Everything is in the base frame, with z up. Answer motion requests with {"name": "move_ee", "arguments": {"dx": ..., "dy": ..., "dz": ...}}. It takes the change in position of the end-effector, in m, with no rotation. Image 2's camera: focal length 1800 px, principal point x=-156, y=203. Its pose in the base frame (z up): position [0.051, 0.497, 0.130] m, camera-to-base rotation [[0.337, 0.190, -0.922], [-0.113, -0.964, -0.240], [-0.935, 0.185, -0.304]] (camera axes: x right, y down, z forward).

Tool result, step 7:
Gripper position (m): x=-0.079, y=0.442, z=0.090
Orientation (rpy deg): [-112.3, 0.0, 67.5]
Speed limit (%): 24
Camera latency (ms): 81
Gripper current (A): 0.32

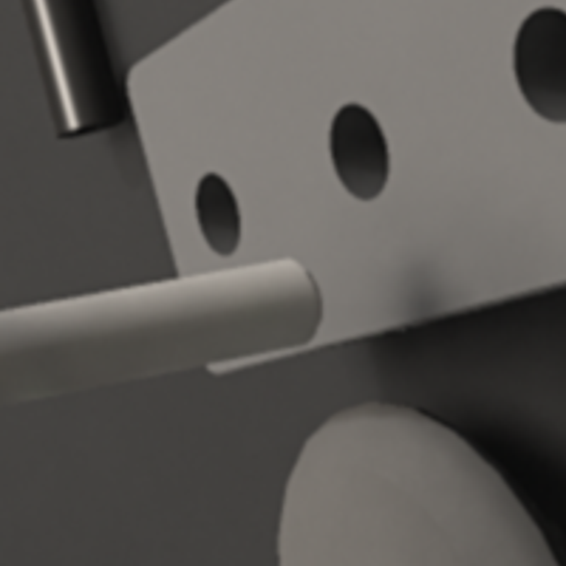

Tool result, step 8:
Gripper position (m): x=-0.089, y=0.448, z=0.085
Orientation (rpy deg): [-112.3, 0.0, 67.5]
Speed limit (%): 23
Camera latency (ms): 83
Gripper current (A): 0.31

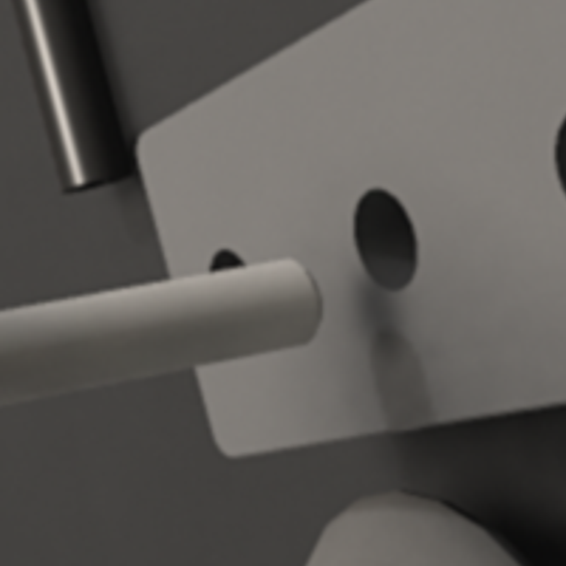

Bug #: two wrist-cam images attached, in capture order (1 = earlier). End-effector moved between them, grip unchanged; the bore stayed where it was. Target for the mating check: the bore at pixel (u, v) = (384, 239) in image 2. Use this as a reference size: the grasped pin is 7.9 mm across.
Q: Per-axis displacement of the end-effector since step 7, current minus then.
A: x=-0.010, y=0.006, z=-0.005
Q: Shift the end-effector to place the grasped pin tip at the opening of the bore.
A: {"name": "move_ee", "arguments": {"dx": 0.002, "dy": 0.005, "dz": -0.007}}
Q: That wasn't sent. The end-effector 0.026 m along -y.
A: {"name": "move_ee", "arguments": {"dx": 0.000, "dy": -0.026, "dz": 0.000}}
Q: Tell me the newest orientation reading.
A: [-112.3, 0.0, 67.5]
